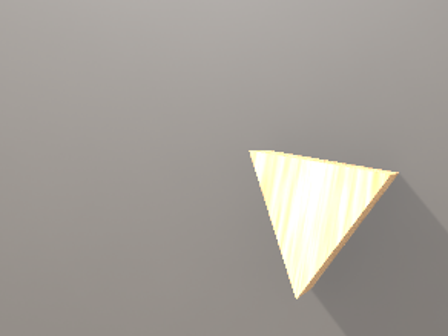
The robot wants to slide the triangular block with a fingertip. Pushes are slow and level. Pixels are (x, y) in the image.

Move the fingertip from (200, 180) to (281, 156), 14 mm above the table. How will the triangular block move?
It slides, and turns clockwise by about 35° (seen from above).
